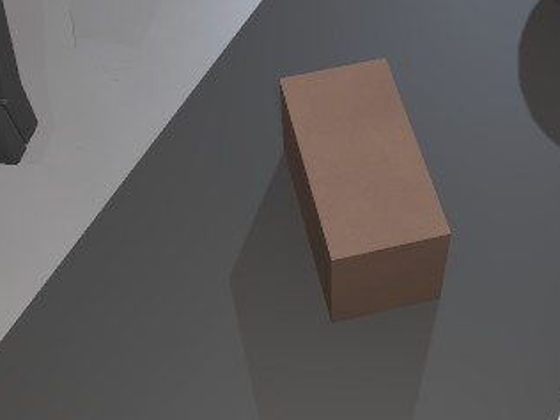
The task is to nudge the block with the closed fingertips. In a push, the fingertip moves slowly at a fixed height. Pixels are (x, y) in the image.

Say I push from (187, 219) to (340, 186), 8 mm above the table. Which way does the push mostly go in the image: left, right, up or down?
right

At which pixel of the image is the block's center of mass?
(359, 187)

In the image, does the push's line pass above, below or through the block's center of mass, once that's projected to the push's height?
Above it

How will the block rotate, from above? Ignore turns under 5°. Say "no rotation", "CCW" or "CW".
CW
